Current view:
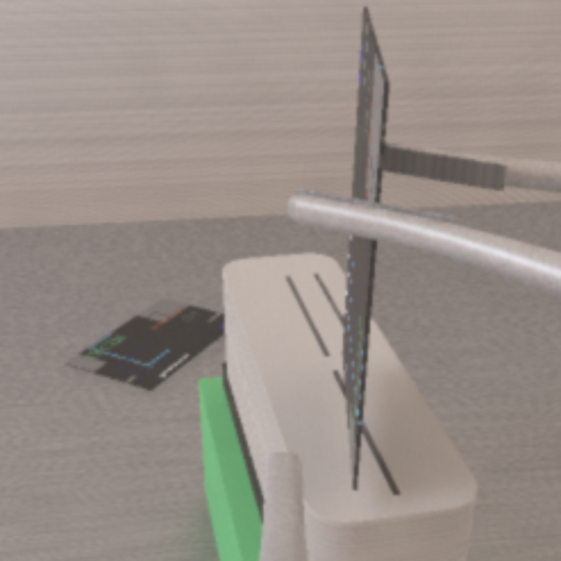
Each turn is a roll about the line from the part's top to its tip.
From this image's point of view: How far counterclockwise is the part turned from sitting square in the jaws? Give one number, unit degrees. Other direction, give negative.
26

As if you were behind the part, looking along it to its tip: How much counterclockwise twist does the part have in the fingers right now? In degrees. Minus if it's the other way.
26

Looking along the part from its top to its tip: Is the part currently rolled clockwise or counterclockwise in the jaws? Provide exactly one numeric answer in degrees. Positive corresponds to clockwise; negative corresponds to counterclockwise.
-26
